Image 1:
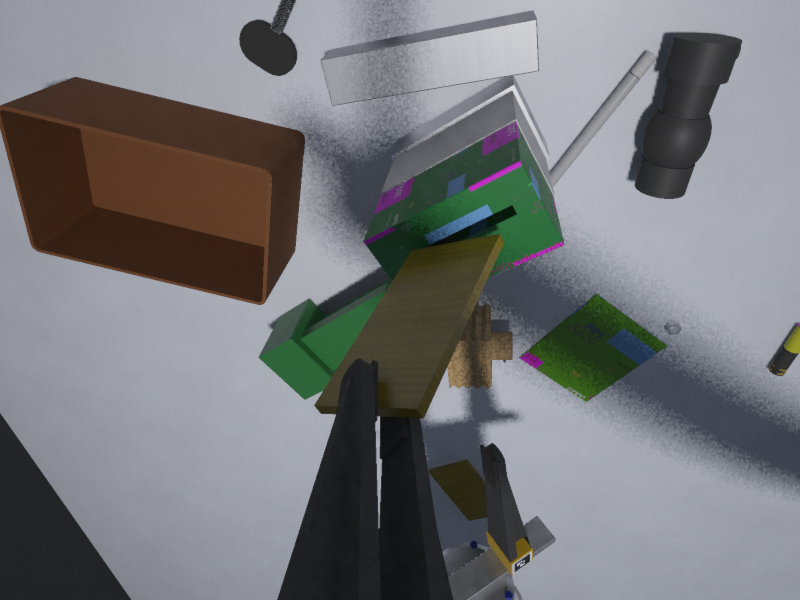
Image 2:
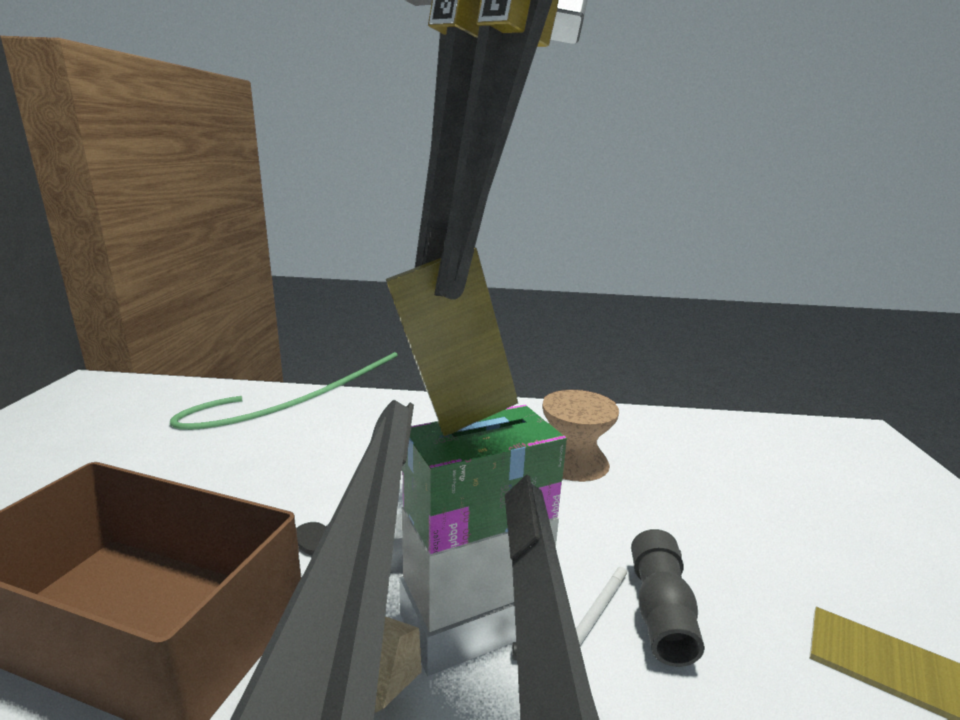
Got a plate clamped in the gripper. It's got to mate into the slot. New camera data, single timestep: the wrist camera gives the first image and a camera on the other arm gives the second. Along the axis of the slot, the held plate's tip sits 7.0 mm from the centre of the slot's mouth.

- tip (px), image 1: (455, 246)
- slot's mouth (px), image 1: (468, 232)
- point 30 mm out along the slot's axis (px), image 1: (465, 268)
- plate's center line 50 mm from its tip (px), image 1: (410, 328)
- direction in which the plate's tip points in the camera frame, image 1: [0.40, -0.66, 0.63]
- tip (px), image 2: (480, 418)
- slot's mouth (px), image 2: (489, 427)
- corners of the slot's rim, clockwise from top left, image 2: (450, 432), (522, 418), (527, 422), (454, 437)
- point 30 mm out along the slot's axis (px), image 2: (492, 376)
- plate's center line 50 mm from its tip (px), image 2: (454, 336)
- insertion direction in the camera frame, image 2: [-0.04, 0.92, 0.38]
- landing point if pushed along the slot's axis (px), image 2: (480, 429)
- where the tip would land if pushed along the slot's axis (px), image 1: (456, 238)

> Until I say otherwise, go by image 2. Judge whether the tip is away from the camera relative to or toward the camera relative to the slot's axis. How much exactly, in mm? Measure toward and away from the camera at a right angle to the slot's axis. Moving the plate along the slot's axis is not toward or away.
toward, 3.0 mm

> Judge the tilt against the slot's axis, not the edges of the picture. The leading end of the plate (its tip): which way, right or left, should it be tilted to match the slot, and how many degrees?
Left, 16.4°

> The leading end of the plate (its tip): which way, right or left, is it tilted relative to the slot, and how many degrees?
Right, 16.4°

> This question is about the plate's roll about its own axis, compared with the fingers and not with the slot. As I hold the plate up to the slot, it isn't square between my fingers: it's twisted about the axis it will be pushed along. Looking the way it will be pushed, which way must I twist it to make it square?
Counterclockwise

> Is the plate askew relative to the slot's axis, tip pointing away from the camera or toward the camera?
away

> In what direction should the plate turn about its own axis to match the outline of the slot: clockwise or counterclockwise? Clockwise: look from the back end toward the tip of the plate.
counterclockwise

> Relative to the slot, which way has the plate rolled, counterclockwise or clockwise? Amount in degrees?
clockwise, 5.7°

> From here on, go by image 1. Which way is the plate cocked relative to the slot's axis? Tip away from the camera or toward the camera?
toward

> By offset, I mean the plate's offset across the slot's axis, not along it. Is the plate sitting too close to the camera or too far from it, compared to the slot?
Too far

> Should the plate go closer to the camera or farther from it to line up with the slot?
Closer

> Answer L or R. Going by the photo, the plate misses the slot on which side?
L

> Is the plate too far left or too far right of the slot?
left
